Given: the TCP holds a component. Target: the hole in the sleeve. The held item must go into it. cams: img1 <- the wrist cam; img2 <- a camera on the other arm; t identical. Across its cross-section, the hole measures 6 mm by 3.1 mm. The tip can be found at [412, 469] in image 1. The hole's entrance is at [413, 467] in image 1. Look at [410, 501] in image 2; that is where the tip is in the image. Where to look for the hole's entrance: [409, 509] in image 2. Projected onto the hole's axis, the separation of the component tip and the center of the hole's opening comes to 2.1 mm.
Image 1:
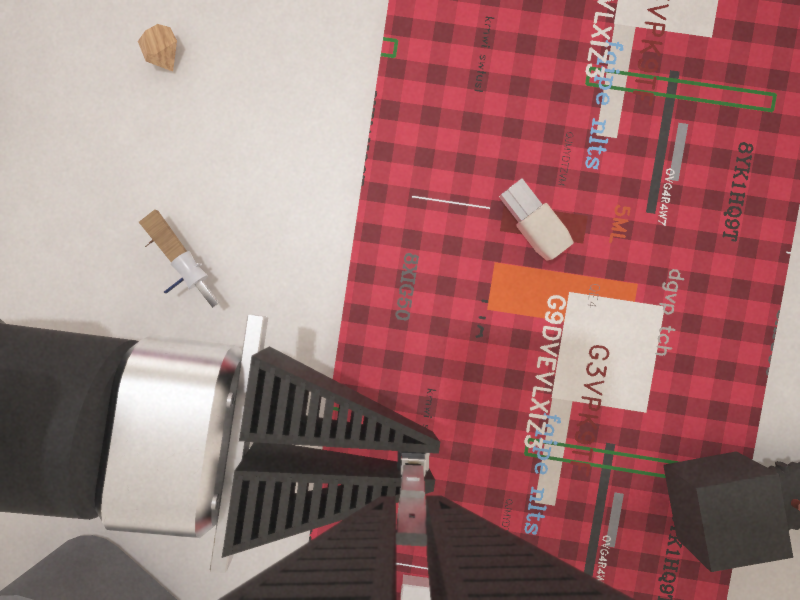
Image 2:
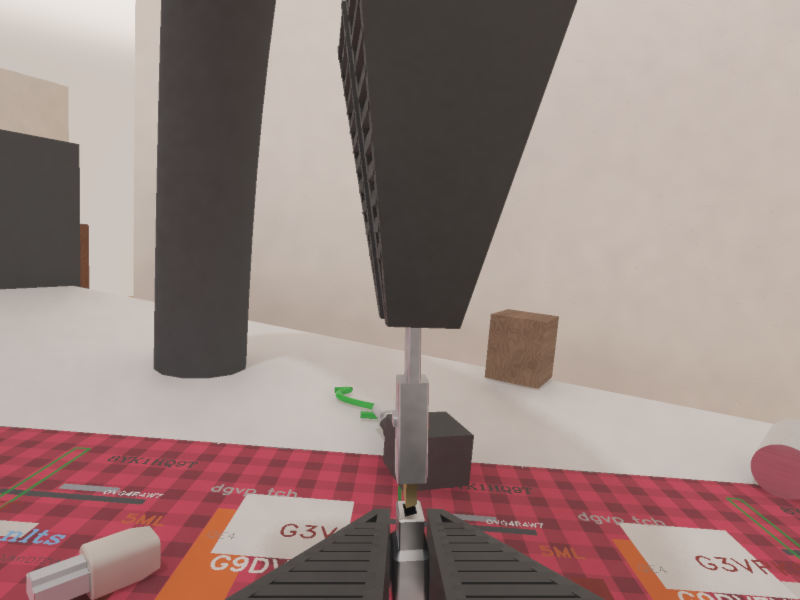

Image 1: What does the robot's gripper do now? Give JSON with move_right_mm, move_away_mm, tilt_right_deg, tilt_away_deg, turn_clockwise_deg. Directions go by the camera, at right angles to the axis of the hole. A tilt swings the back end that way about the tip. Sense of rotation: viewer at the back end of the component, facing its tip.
{"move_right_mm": 0.0, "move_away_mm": 0.0, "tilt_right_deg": 0, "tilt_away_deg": 0, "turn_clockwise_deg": 0}
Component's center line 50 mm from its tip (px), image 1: [411, 531]
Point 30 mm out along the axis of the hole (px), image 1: [412, 499]
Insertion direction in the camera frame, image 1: [0.03, 0.02, 1.00]
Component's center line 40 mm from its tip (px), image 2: [412, 340]
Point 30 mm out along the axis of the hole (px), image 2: [412, 390]
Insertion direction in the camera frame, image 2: [-0.01, 0.99, 0.14]
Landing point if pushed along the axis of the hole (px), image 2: [410, 509]
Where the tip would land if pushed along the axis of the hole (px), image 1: [413, 467]

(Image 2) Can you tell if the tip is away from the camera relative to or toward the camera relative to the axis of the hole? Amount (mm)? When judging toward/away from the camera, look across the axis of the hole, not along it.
0.0 mm
